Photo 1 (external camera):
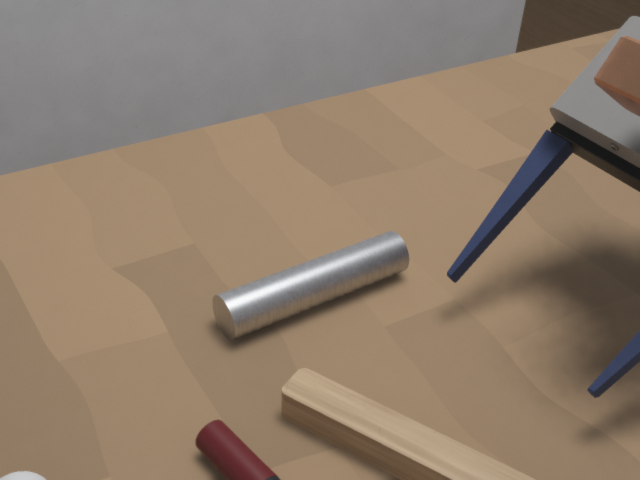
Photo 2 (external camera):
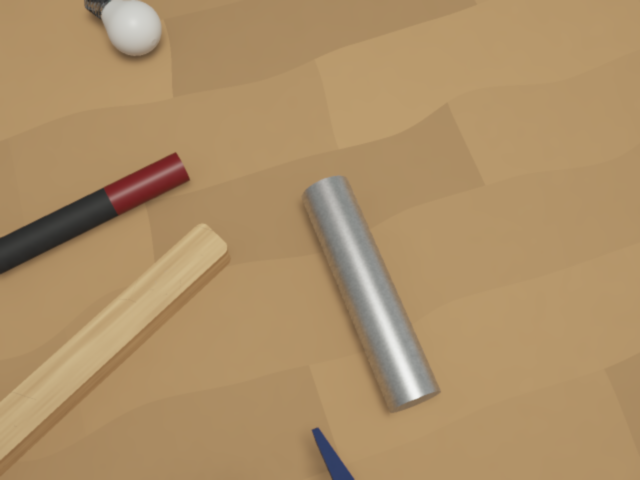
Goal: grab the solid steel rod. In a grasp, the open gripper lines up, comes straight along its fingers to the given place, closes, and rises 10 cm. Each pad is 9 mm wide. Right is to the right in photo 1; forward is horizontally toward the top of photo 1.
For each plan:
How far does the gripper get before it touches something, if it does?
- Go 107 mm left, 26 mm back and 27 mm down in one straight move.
About 73 mm
